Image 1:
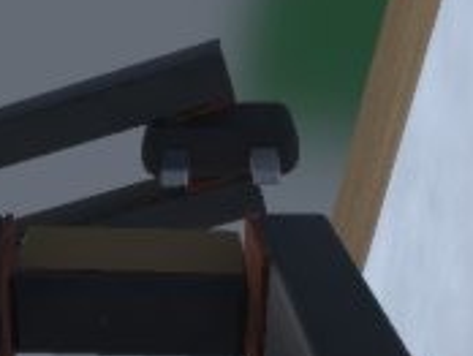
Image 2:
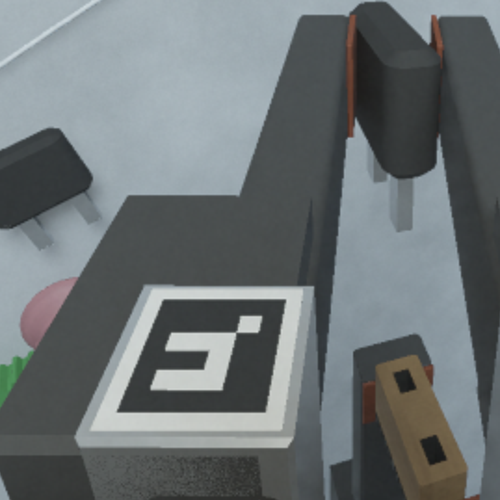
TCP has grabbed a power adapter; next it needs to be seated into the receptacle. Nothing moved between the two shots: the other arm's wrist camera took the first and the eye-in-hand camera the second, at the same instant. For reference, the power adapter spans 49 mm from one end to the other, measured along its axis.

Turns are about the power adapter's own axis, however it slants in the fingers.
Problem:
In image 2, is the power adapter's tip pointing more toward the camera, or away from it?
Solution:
Away
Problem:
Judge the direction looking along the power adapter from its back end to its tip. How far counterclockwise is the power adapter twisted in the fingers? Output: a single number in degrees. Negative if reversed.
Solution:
16
